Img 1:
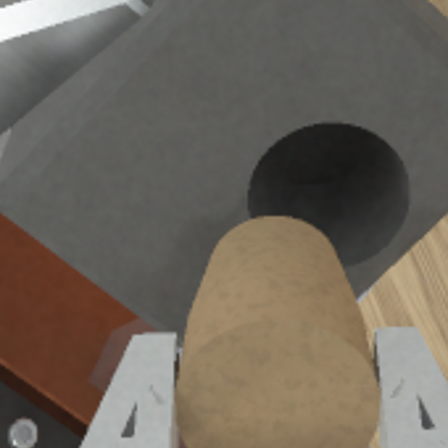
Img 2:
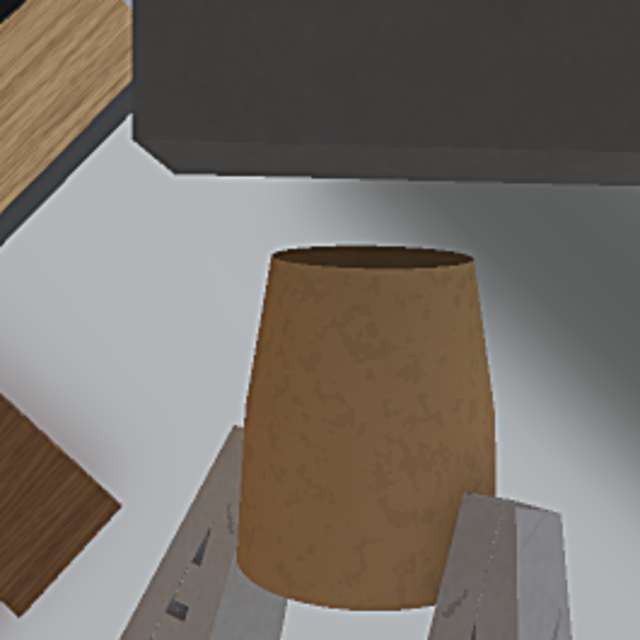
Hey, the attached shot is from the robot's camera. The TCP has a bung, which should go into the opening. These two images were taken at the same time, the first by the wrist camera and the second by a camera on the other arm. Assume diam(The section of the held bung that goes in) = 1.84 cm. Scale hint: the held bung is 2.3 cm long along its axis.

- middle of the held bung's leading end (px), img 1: [274, 273]
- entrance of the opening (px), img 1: [329, 197]
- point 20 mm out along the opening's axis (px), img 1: [350, 290]
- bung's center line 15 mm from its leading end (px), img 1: [276, 357]
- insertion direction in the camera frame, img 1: [-0.05, -0.30, 0.95]
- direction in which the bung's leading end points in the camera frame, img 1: [0.00, -0.34, 0.94]
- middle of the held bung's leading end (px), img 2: [372, 256]
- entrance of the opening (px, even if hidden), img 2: [352, 145]
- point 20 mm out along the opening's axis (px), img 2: [345, 388]
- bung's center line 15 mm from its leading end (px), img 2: [368, 457]
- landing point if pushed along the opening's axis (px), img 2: [375, 155]
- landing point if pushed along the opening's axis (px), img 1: [270, 240]
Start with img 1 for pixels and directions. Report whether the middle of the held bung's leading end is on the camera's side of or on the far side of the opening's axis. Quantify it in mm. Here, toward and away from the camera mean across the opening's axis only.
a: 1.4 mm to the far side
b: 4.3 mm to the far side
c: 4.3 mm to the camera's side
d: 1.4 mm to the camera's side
b
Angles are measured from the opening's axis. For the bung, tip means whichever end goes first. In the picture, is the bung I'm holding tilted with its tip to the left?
No
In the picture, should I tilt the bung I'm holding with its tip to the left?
Yes
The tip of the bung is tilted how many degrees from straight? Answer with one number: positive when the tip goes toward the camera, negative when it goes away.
+2°
